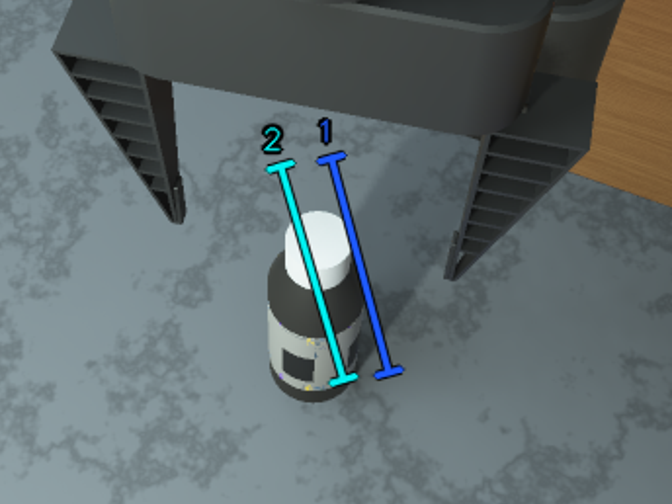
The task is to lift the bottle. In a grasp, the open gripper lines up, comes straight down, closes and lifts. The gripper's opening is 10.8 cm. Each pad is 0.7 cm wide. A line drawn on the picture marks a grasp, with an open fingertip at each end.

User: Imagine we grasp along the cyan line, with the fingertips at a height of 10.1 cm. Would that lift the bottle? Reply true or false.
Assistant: true
